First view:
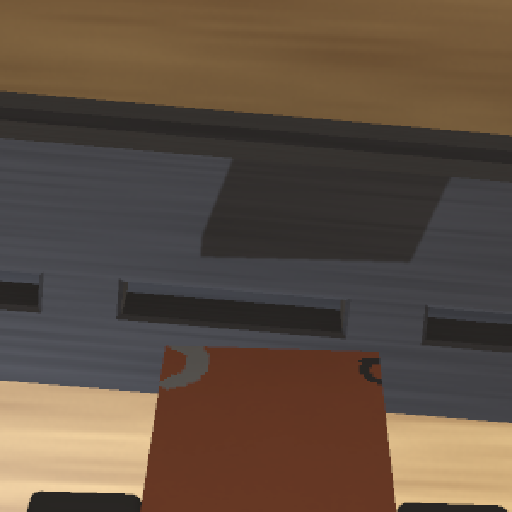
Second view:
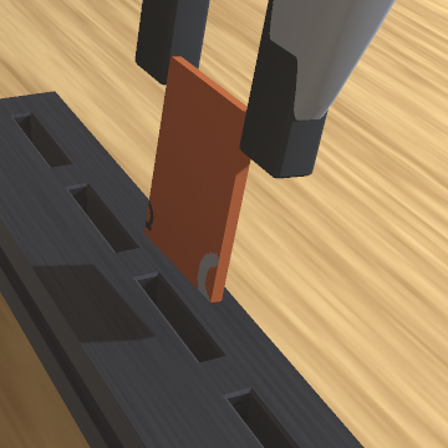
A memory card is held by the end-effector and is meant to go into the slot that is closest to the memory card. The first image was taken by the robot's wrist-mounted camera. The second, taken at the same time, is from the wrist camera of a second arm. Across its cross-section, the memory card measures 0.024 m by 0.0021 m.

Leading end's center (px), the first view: [271, 355]
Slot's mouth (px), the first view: [233, 308]
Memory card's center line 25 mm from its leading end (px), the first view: [269, 499]
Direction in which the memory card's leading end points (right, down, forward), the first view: [0.01, -0.33, 0.94]
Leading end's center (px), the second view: [181, 266]
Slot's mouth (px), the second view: [177, 314]
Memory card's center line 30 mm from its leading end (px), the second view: [210, 97]
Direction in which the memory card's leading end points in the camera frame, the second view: [-0.16, 0.80, 0.58]
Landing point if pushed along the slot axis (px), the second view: [179, 296]
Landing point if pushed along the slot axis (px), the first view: [272, 332]
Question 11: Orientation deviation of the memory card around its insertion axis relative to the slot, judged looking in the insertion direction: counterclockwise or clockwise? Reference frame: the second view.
counterclockwise
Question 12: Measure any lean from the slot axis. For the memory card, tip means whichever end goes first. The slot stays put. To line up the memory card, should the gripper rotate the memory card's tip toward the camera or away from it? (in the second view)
Rotate the tip 4° away from the camera.
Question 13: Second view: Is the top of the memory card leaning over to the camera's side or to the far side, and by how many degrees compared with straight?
To the far side, 4 degrees.
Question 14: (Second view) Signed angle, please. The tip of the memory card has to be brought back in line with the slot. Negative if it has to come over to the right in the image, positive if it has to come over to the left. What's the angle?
-6°
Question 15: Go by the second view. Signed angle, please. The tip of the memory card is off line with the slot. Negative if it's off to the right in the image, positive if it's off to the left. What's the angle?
6°
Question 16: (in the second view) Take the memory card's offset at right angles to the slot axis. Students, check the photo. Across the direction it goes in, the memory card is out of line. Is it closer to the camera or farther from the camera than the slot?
Farther
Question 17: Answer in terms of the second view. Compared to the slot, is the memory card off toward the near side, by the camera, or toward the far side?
Toward the far side, 5 mm.
